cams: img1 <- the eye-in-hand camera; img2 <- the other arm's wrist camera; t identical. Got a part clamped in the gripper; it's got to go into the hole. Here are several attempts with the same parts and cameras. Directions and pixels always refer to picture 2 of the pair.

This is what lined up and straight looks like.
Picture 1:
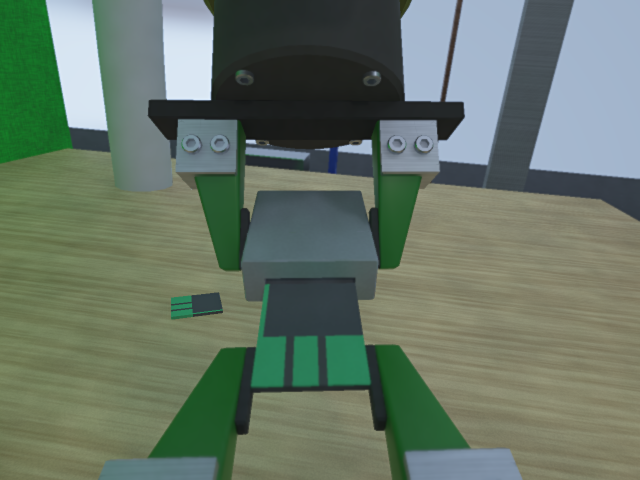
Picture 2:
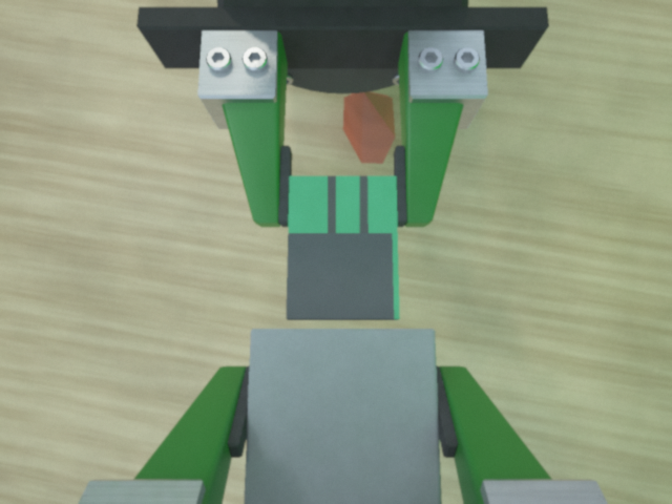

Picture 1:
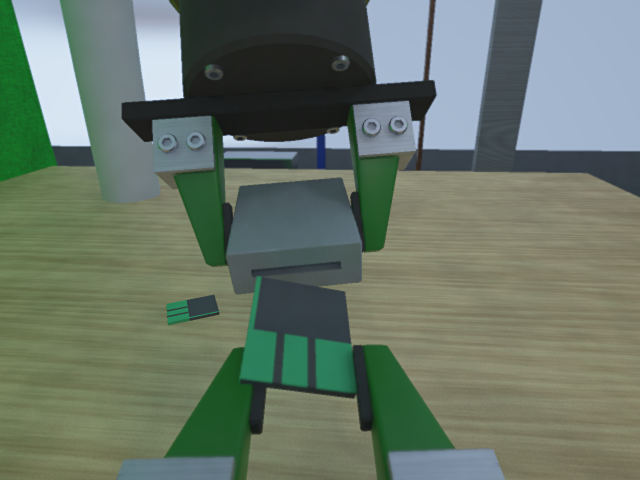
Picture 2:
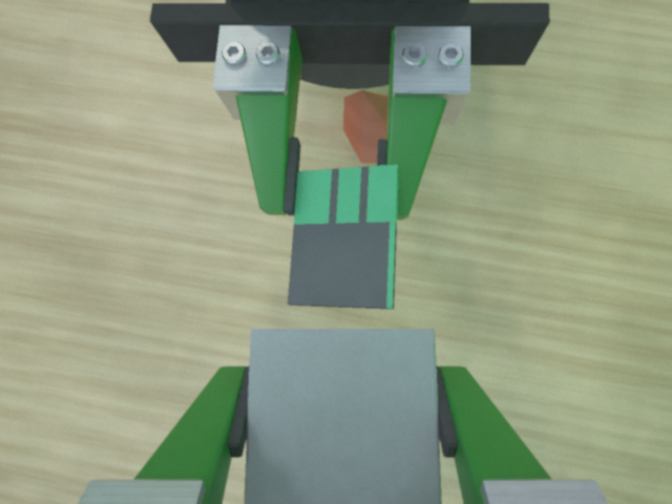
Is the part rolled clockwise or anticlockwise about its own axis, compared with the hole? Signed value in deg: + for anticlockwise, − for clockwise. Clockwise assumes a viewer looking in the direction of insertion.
-17

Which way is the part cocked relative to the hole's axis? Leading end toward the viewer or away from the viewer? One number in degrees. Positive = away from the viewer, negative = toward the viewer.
0

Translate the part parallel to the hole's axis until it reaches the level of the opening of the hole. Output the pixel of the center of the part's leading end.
x=339, y=329

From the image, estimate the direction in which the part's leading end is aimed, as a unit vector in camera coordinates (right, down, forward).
[-0.06, 0.98, -0.18]

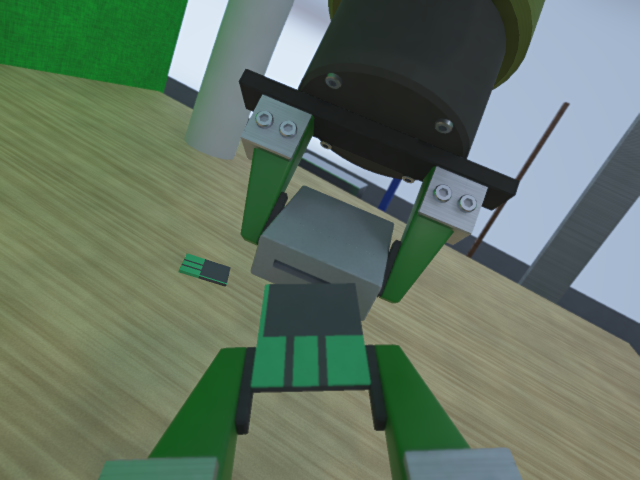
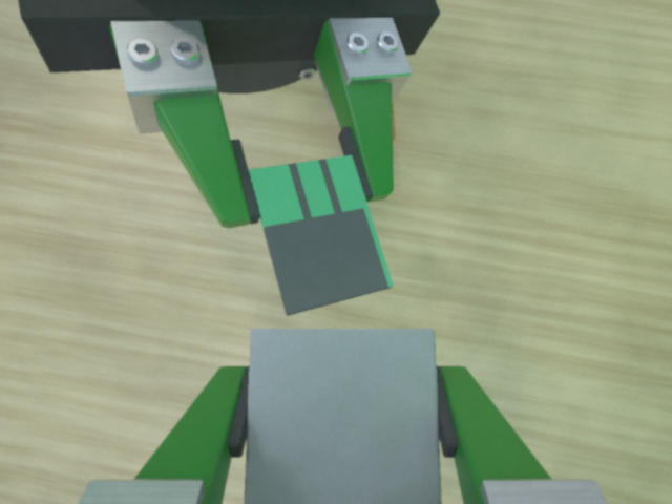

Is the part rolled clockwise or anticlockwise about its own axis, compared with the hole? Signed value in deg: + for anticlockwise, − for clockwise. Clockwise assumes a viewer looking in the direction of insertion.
18

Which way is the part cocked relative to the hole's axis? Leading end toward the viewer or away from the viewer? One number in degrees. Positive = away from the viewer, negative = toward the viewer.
0

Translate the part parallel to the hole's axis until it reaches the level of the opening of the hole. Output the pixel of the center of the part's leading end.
x=342, y=328

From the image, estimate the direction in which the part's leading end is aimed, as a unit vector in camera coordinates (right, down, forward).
[0.28, 0.94, -0.18]

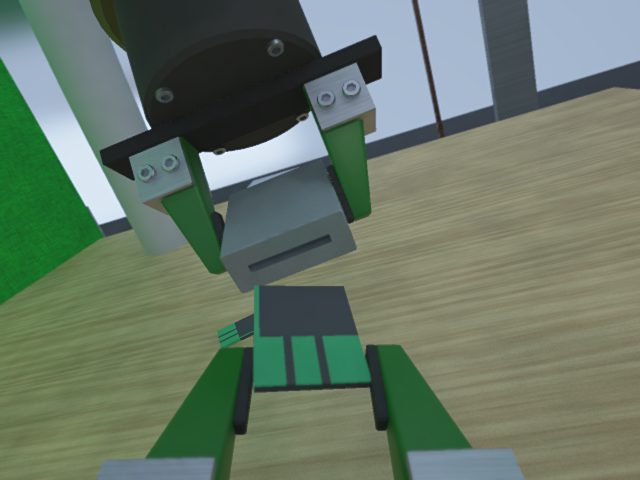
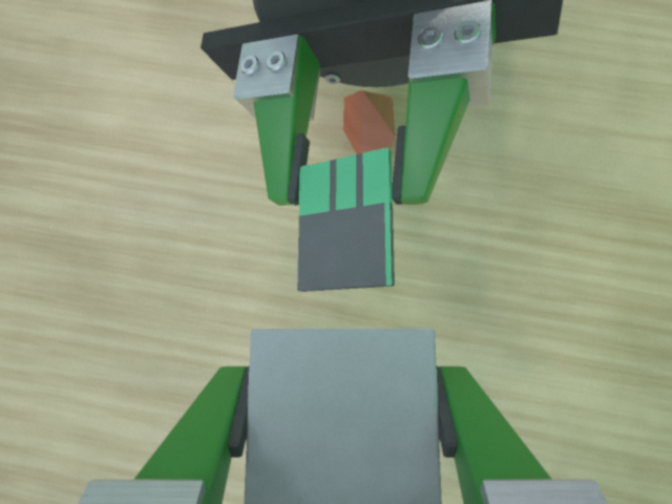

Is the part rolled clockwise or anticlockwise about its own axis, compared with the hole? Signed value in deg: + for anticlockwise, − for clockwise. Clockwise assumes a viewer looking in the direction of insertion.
-27

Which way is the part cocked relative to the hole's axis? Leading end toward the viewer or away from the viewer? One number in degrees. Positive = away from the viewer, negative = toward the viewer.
-1

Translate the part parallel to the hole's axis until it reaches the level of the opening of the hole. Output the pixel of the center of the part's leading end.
x=343, y=329

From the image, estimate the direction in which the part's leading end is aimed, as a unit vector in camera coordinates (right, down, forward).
[0.00, 0.98, -0.20]

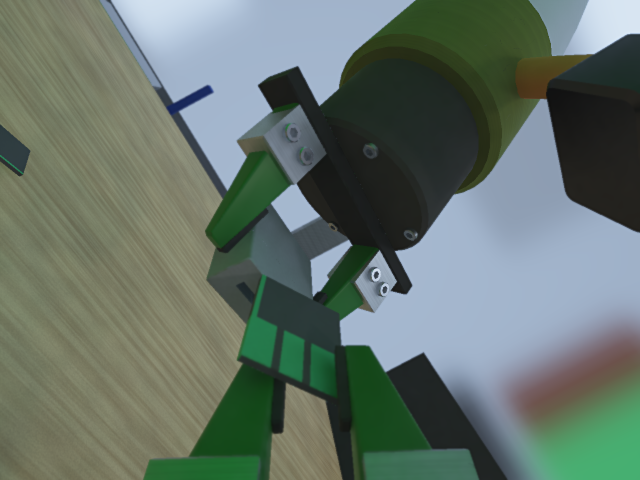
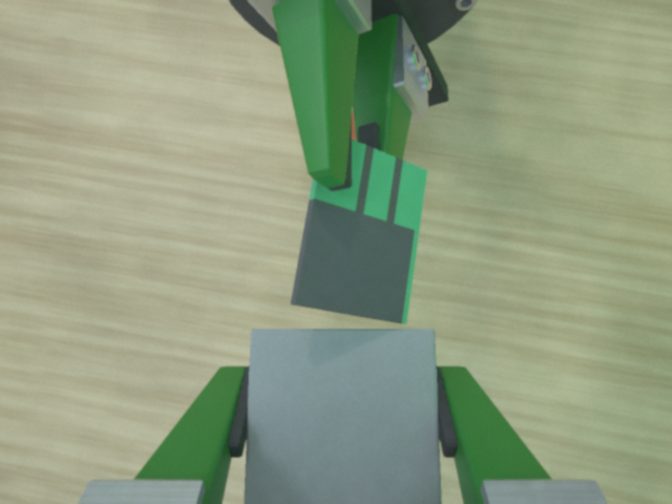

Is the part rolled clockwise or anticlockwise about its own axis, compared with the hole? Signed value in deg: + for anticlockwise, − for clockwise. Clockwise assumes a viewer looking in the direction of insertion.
30

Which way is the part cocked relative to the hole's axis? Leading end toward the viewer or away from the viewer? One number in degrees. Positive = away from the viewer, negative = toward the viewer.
2

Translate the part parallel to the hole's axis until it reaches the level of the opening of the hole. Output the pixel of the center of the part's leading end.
x=352, y=328

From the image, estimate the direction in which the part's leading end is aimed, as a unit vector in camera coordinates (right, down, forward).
[-0.16, 0.98, -0.15]

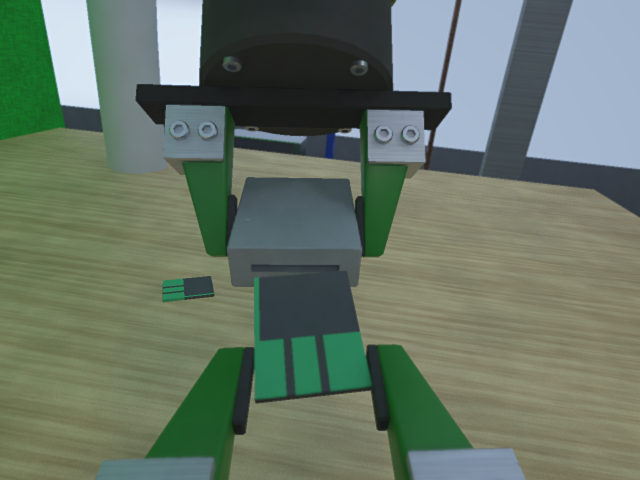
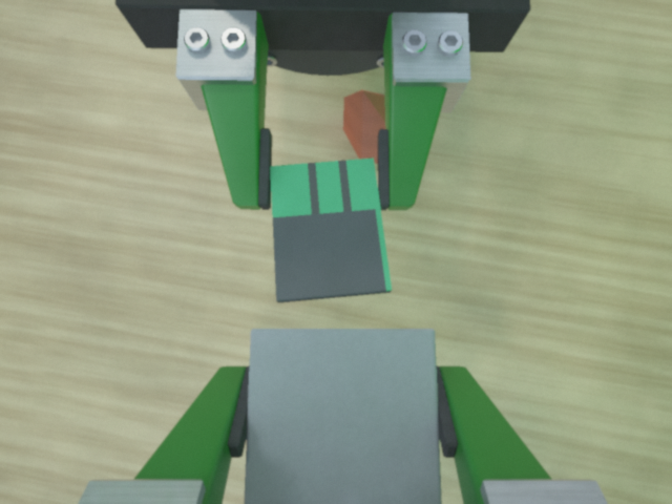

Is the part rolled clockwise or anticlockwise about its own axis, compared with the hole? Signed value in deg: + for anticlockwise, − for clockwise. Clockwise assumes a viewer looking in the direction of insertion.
1

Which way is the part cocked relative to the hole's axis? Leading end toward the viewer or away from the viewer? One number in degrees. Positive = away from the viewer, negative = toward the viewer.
-9

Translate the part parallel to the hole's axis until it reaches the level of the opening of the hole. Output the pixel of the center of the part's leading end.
x=334, y=328

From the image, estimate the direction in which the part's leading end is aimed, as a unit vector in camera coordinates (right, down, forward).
[0.10, 0.94, -0.33]
